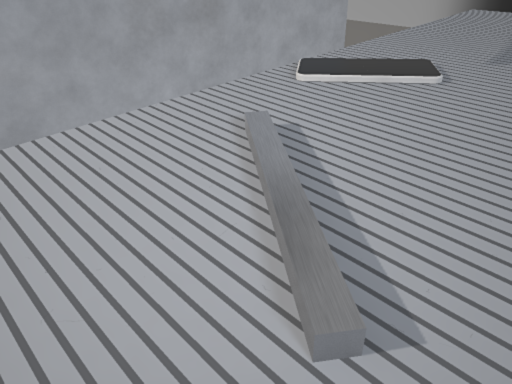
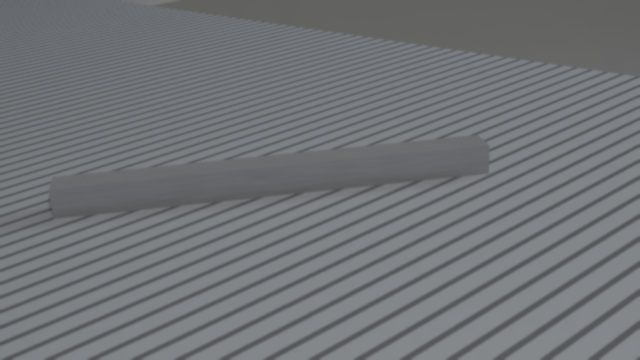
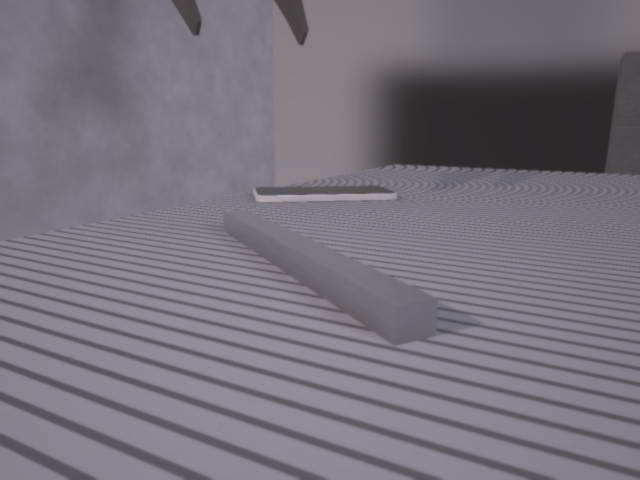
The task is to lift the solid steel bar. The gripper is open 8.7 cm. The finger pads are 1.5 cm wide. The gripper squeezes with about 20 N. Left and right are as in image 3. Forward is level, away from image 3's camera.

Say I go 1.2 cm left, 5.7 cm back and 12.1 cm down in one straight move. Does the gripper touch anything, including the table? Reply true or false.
false
